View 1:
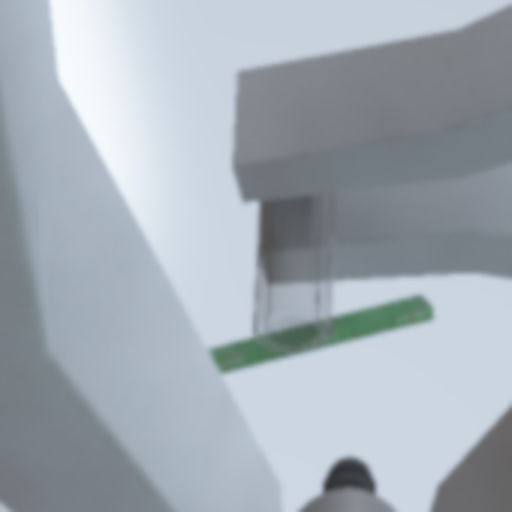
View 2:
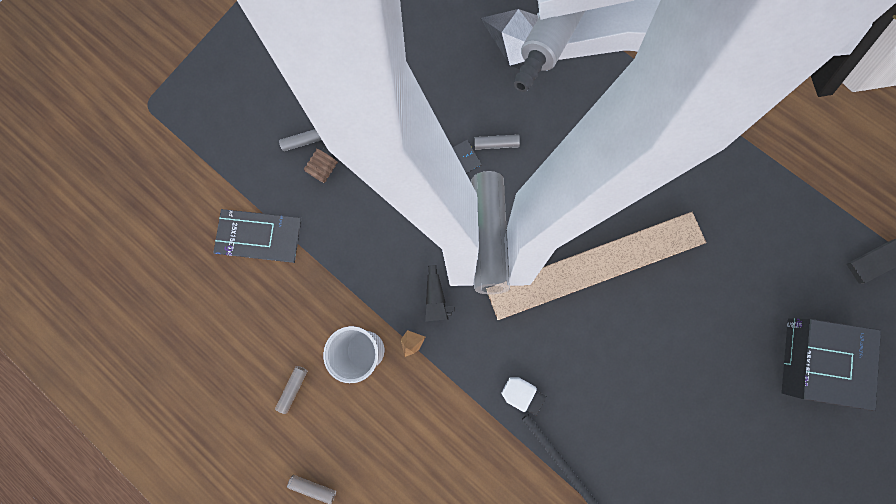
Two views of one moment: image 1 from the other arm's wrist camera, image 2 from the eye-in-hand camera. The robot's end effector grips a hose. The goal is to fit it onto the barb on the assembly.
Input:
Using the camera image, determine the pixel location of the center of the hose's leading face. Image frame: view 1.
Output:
(292, 332)
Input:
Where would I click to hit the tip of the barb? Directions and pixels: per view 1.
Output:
(349, 475)
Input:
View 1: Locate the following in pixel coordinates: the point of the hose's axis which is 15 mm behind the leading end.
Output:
(295, 235)
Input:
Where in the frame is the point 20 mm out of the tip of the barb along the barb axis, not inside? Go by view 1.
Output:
(353, 390)
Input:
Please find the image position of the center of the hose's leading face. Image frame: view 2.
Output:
(487, 178)
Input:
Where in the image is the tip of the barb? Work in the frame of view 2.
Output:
(520, 86)
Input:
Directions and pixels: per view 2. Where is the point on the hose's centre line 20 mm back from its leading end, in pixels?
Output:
(490, 238)
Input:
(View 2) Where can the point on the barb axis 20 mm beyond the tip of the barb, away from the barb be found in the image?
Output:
(491, 136)
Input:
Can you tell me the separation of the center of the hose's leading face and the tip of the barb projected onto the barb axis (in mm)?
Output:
29.7 mm
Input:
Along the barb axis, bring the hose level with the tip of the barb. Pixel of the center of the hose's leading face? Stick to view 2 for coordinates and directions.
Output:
(529, 105)
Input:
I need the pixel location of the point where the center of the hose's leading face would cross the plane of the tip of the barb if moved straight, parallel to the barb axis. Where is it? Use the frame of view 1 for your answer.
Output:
(278, 451)
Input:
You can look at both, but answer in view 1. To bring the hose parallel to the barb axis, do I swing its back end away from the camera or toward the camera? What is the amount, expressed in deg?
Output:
away, 28.8 degrees
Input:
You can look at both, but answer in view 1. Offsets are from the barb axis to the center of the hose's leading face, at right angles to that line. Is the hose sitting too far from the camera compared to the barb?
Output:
No
